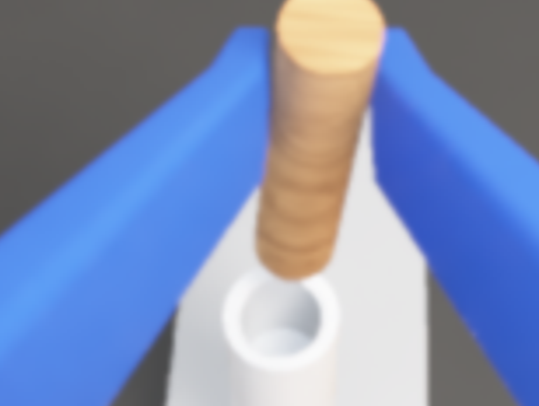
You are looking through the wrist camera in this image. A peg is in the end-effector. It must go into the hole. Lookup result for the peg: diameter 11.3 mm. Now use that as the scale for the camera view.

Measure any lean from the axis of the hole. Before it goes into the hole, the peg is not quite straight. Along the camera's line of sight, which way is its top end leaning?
Toward the camera
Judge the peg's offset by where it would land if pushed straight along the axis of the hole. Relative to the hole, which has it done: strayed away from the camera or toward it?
away
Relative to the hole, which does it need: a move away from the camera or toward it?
toward
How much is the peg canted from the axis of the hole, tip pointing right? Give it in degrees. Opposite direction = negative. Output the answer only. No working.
-4
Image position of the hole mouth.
(281, 314)
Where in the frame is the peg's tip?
(294, 241)
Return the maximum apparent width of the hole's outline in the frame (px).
83
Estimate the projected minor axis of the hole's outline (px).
78
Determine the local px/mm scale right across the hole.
7.3
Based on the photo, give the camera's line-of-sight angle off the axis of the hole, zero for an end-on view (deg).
27
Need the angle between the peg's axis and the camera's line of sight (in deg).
25
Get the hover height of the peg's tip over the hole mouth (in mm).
10
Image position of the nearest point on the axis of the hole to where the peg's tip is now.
(280, 279)
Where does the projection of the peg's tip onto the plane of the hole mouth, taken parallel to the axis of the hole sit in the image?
(294, 277)
